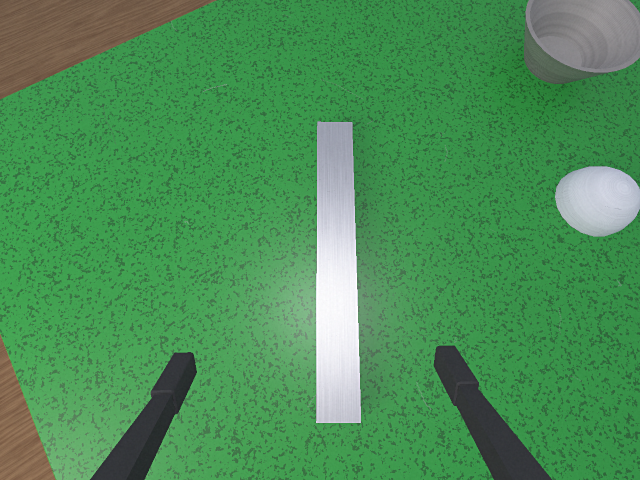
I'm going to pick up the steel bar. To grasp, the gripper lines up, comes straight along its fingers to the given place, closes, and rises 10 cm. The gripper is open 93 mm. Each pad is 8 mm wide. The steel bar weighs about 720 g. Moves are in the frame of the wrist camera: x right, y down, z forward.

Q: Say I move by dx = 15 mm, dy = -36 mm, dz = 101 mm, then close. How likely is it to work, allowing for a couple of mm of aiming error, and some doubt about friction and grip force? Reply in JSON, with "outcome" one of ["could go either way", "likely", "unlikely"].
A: {"outcome": "likely"}

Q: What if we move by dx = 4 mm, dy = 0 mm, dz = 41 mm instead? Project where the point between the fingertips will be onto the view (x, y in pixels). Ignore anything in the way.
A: (324, 329)

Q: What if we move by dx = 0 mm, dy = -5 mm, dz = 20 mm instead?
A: (316, 332)
